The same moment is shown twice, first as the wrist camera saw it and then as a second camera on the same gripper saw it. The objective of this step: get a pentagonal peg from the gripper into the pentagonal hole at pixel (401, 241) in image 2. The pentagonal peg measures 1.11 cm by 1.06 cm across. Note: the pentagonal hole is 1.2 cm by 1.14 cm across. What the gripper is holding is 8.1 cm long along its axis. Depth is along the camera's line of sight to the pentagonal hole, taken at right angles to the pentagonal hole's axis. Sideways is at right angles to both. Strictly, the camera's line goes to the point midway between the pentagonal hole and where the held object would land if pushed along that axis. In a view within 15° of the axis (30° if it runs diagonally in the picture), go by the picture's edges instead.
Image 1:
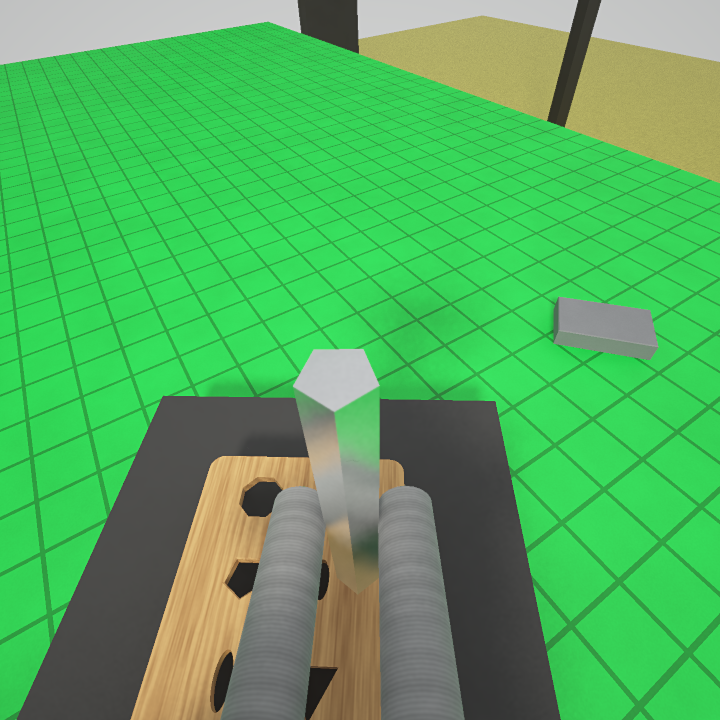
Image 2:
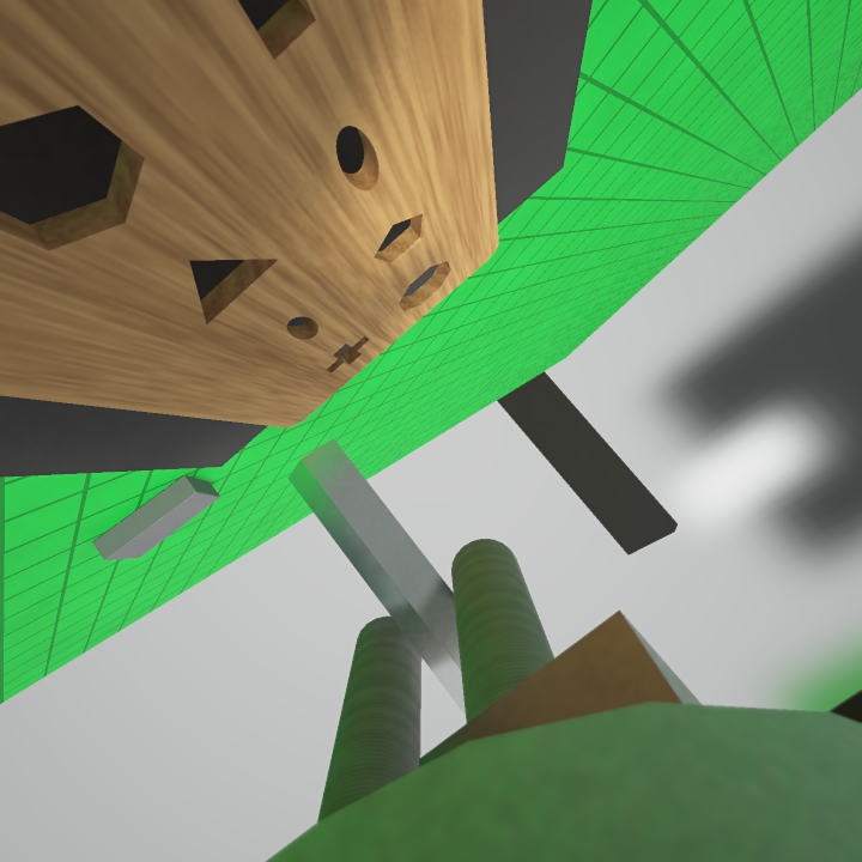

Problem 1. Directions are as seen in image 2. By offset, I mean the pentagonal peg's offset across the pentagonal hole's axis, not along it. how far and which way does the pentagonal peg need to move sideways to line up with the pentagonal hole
37 mm right

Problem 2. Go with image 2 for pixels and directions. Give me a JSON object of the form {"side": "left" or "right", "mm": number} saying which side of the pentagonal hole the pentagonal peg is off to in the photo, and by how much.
{"side": "left", "mm": 37}

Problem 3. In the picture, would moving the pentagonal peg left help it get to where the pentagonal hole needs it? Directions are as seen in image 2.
No
